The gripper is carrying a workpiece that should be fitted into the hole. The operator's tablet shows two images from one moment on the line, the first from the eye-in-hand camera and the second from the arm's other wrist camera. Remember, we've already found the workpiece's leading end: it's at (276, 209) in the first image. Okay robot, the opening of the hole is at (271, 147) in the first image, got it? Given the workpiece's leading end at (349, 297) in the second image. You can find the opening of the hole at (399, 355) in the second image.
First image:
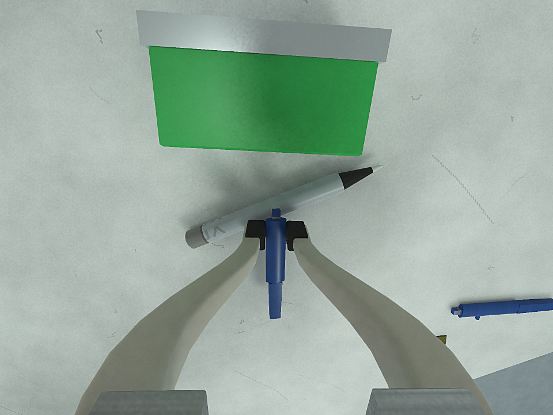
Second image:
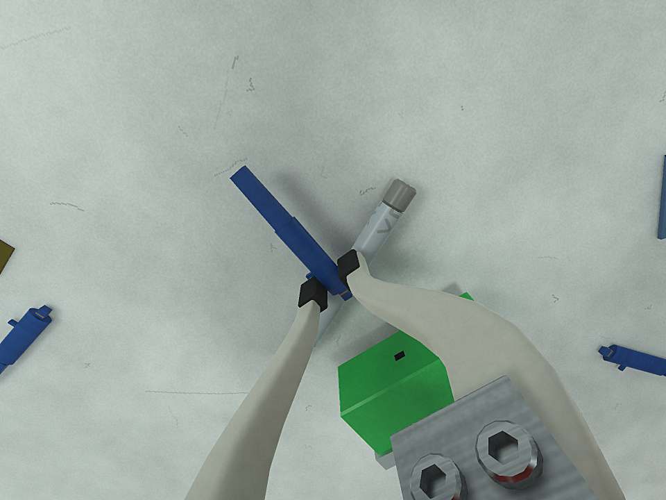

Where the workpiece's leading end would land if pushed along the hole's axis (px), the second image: (387, 344)
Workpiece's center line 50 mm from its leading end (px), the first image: (275, 298)

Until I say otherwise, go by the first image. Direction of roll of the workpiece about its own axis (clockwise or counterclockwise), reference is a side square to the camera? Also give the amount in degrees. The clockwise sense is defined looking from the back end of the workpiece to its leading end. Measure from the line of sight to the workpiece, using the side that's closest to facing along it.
Can't tell exactly from this view: somewhere between 21° clockwise and 37° counterclockwise. I'd look again from closer, or from another side.
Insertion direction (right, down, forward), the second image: [0.58, 0.75, 0.32]

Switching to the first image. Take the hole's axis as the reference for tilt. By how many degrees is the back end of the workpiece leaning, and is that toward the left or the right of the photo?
2°, toward the right.

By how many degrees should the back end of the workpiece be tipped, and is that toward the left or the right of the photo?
2°, toward the left.
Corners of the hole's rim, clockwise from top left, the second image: (394, 355), (403, 350), (405, 355), (395, 361)
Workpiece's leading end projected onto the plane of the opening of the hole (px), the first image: (280, 144)

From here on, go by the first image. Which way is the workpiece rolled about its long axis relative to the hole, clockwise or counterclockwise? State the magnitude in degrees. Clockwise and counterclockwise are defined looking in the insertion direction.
Can't tell exactly from this view: somewhere between 31° clockwise and 5° counterclockwise. I'd look again from closer, or from another side.

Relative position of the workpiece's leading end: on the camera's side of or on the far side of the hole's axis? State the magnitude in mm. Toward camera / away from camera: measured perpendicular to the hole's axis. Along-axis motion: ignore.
Far side, 9.7 mm

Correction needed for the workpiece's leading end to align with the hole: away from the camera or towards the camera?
Towards
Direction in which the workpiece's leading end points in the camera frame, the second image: [0.62, 0.72, 0.31]

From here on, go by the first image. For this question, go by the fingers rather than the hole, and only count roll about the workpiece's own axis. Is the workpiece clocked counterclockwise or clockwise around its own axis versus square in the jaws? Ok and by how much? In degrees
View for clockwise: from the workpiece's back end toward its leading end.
Can't tell exactly from this view: somewhere between 28° clockwise and 8° counterclockwise. I'd look again from closer, or from another side.
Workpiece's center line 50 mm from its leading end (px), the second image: (262, 199)
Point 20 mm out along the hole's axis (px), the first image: (269, 197)
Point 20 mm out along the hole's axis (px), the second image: (372, 321)

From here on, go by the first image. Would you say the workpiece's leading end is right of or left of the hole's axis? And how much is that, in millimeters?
Right, 3.3 mm

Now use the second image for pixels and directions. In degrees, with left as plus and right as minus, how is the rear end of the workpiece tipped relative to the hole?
+2°

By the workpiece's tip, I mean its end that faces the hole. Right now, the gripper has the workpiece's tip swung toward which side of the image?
Right
